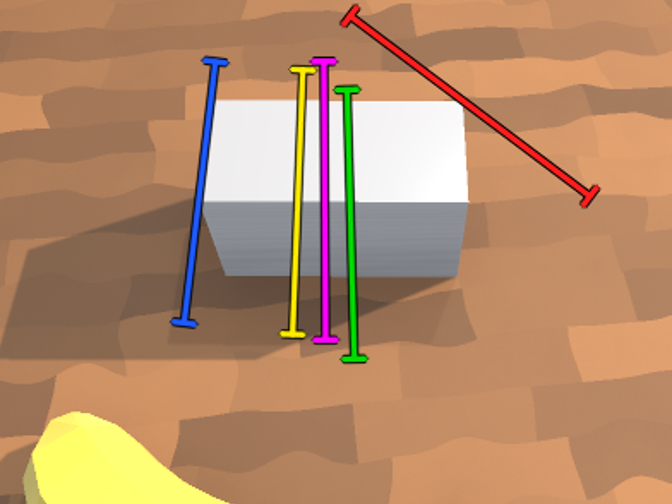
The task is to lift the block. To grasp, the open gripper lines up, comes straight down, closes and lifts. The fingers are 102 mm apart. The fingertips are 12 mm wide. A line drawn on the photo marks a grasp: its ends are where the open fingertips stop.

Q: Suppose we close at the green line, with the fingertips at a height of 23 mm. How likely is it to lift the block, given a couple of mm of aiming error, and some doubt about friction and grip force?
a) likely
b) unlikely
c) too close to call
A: a
